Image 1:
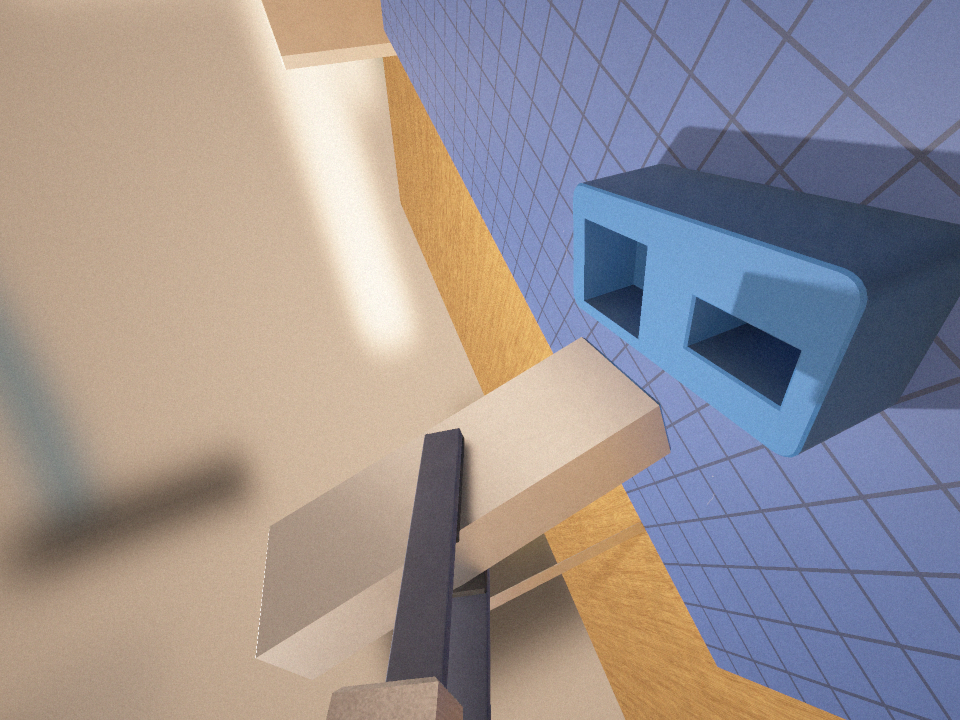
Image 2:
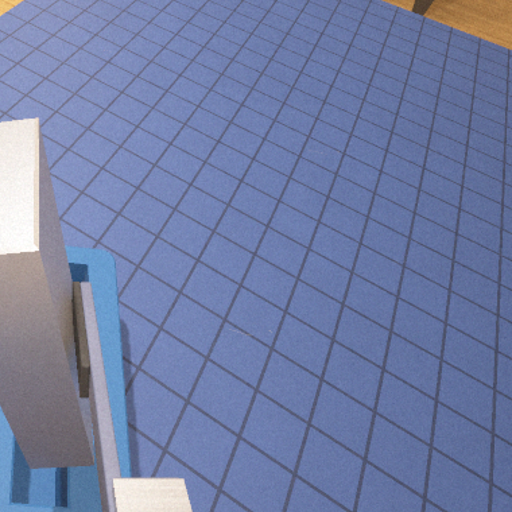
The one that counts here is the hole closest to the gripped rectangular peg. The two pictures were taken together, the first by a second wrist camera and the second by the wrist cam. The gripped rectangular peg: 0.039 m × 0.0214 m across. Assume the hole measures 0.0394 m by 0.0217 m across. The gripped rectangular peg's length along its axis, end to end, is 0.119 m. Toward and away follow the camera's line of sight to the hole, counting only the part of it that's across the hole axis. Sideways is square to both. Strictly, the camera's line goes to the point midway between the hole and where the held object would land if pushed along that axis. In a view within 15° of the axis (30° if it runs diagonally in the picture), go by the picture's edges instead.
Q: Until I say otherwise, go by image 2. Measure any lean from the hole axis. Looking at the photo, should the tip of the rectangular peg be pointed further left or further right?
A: It should be pointed further left.

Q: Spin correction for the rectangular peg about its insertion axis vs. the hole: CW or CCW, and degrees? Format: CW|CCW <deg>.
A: CW 2

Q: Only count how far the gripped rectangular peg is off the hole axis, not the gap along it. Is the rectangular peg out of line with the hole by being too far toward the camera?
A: No

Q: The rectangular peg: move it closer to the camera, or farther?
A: Closer

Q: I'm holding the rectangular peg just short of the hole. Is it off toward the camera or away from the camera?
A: It's off away from the camera.
